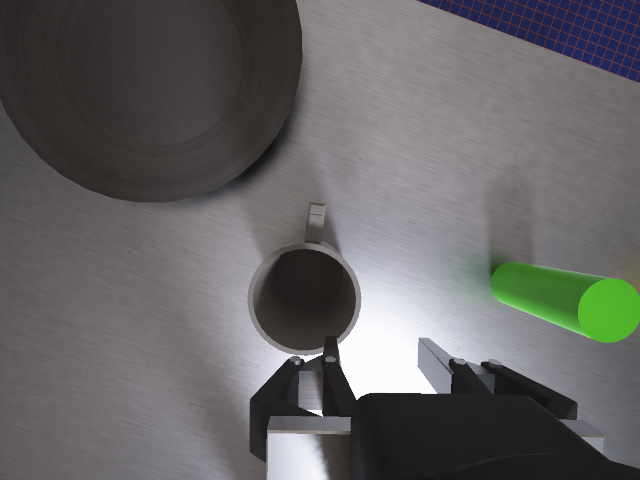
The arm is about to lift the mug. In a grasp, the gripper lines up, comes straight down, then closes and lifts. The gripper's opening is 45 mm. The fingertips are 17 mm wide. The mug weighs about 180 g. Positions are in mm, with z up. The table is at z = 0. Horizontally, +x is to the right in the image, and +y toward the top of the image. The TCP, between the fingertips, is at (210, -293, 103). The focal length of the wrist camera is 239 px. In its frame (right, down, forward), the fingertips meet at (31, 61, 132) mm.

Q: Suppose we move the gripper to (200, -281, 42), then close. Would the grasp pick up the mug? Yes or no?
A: Yes

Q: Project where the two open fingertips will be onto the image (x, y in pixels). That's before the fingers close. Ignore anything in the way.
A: (317, 297) and (373, 298)
